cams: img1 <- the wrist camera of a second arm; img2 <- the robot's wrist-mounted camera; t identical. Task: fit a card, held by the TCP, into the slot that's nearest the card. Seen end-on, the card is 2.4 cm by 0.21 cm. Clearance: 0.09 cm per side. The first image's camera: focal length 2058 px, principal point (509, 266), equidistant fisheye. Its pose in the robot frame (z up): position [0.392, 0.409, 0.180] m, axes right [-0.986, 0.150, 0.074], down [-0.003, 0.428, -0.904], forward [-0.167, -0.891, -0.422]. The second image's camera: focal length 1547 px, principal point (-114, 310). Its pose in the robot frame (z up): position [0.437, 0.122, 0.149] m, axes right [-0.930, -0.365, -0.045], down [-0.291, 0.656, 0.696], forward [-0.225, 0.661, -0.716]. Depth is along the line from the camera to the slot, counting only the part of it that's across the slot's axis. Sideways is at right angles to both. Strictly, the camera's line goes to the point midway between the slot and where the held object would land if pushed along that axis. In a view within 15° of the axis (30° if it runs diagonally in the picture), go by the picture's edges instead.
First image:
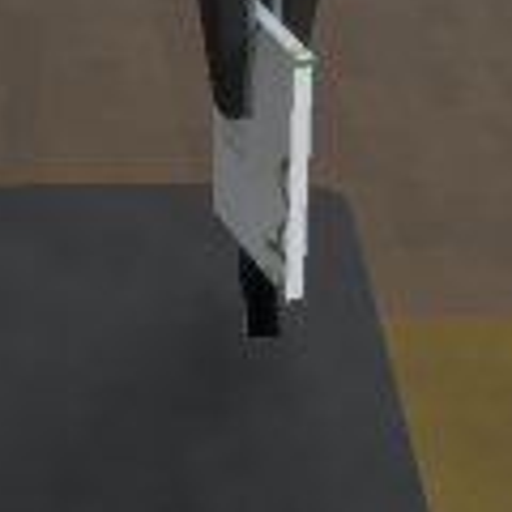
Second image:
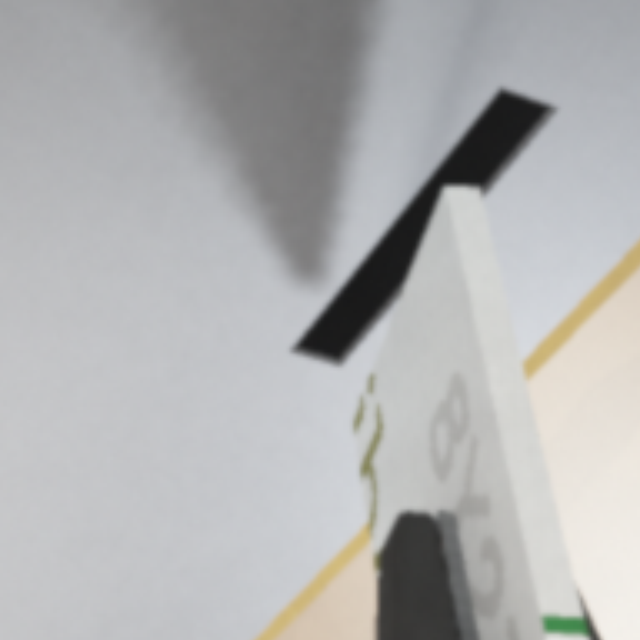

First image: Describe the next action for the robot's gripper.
Tilt the card's back end 5° away from the camera, pivoting on its leading end. Roll it 19° clockwise, as seen from its back end. Move the card 1.7 mm away from the camera. Then guide it straight in.
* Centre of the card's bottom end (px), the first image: (255, 252)
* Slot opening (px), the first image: (258, 289)
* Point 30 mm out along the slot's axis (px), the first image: (264, 63)
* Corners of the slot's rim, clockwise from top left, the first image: (237, 246), (266, 245), (281, 335), (249, 336)
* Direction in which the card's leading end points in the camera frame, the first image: [-0.08, 0.86, 0.50]
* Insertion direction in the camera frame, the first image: [-0.07, 0.90, 0.42]
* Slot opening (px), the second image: (414, 239)
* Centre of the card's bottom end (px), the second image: (409, 311)
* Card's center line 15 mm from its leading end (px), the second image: (444, 493)
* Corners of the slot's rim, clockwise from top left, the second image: (502, 92), (552, 110), (339, 363), (294, 349)
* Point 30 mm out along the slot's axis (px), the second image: (520, 592)
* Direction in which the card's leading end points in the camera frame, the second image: [0.08, -0.75, 0.65]
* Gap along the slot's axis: 5.9 mm
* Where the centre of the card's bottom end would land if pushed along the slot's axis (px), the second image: (393, 253)
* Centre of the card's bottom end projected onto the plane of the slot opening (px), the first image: (254, 295)
